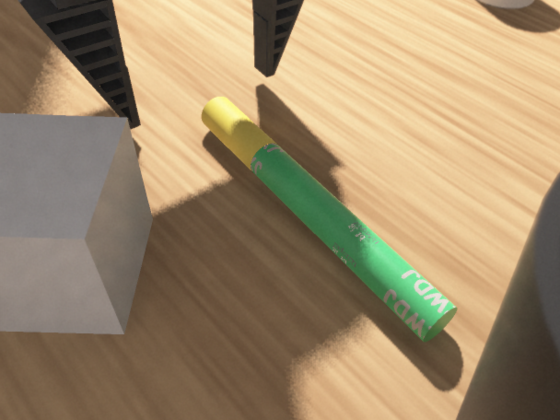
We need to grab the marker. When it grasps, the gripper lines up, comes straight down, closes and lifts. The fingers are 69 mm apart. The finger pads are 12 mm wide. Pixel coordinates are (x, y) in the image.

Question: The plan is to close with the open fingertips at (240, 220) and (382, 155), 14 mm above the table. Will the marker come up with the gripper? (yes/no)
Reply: no
